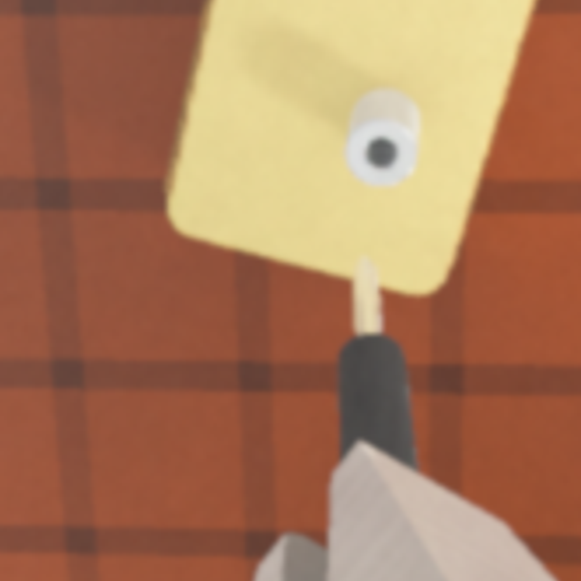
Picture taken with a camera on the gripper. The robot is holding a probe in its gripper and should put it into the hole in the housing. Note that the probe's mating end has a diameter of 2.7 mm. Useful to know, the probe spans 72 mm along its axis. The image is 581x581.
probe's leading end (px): (363, 256)
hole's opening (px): (380, 153)
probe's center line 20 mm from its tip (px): (369, 338)
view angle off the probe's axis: 25 deg
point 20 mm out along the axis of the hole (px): (372, 209)
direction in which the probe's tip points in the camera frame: [0.00, -0.42, 0.91]
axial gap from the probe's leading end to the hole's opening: 33.3 mm
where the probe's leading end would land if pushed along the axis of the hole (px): (378, 157)
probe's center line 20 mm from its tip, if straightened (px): (351, 334)
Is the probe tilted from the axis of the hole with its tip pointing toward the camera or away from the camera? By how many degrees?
1 deg toward
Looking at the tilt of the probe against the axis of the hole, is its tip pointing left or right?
left
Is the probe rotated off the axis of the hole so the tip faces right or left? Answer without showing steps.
left
